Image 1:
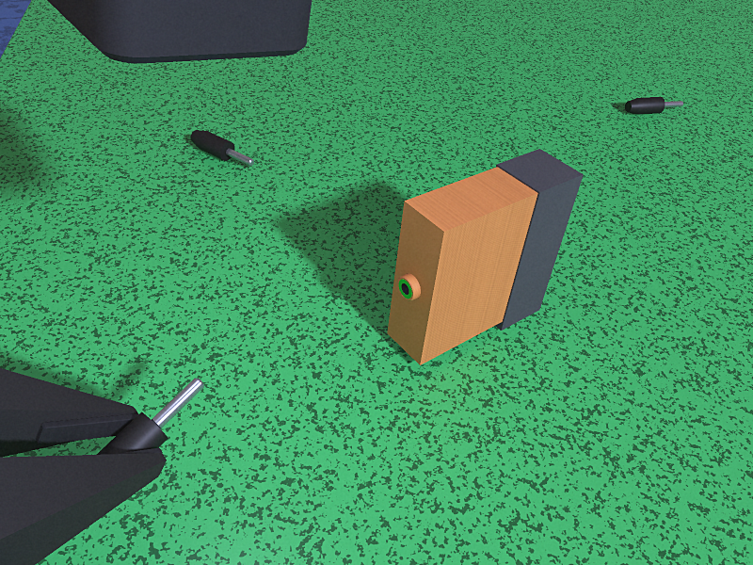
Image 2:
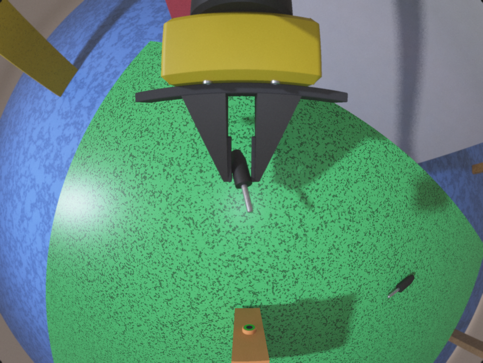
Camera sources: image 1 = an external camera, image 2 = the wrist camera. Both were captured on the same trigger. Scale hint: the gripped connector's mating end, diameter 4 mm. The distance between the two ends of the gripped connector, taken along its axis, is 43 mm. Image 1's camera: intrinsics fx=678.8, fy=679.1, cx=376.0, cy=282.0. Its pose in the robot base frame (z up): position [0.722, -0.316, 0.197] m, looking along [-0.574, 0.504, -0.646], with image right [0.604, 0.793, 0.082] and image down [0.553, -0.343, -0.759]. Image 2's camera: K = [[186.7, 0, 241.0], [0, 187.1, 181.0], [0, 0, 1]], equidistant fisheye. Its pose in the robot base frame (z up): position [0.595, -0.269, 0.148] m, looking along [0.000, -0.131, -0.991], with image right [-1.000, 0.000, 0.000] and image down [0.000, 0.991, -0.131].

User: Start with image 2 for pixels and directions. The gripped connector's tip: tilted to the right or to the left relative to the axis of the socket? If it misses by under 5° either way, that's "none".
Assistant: right
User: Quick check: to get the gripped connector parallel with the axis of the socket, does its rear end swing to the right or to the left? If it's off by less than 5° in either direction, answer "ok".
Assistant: right
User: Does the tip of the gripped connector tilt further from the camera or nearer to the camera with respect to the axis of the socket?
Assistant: nearer
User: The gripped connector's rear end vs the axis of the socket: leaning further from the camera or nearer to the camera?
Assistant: further
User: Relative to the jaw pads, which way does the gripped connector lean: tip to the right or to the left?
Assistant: right
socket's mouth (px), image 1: (405, 289)
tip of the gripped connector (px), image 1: (200, 381)
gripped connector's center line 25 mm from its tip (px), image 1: (136, 443)
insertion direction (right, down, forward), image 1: [0.79, -0.34, 0.50]
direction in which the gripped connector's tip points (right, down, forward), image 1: [0.64, -0.65, 0.41]
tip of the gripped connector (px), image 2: (250, 212)
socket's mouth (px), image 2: (249, 327)
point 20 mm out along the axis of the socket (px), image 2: (249, 303)
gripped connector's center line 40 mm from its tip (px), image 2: (236, 155)
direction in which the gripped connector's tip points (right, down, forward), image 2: [0.21, 0.89, -0.40]
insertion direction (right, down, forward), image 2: [0.00, 0.99, -0.13]
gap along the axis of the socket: 80 mm
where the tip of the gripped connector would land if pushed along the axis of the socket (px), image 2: (249, 327)
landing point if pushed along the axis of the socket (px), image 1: (405, 288)
